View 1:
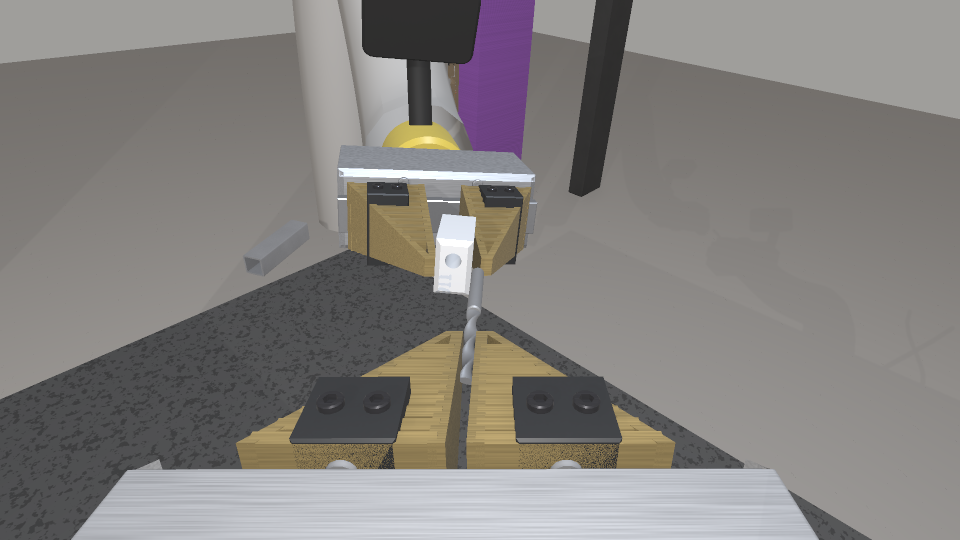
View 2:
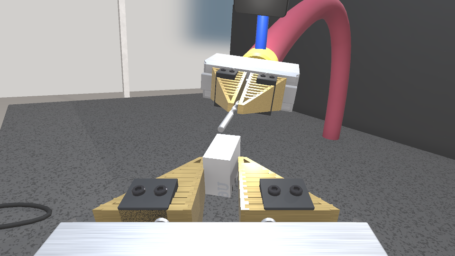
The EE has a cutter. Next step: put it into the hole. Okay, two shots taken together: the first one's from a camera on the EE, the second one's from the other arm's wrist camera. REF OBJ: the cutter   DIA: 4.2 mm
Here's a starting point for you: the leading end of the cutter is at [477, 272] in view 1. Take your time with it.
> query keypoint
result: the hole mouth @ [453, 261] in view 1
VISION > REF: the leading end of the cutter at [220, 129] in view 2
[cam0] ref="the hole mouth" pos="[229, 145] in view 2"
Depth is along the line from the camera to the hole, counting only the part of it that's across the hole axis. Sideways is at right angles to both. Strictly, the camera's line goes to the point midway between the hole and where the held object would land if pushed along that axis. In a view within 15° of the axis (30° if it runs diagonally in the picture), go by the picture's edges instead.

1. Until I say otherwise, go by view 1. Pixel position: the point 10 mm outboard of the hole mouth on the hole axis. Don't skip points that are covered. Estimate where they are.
[451, 273]

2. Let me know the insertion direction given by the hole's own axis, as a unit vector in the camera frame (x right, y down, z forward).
[0.00, -0.41, 0.91]

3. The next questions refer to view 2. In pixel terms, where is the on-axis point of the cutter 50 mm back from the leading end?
[237, 103]

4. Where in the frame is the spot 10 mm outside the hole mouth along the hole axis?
[233, 137]

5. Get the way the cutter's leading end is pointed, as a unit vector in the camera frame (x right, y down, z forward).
[-0.23, 0.39, -0.89]

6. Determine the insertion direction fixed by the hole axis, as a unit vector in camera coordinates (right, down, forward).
[-0.22, 0.40, -0.89]

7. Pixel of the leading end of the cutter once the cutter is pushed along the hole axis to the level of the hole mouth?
[214, 139]

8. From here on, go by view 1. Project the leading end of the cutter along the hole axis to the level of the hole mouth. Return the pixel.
[478, 256]

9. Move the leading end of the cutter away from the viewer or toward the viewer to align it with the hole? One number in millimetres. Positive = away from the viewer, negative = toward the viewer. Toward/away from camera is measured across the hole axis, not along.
2.9

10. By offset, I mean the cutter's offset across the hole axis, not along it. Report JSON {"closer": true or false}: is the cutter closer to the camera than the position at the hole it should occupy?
{"closer": true}

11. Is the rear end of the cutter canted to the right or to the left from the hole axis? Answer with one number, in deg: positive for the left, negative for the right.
1

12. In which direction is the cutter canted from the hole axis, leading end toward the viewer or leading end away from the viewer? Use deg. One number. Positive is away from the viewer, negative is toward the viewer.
-1

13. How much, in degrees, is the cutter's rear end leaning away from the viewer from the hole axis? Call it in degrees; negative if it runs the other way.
1

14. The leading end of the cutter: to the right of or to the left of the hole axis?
Right

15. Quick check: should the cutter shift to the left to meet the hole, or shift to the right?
It should shift to the left.
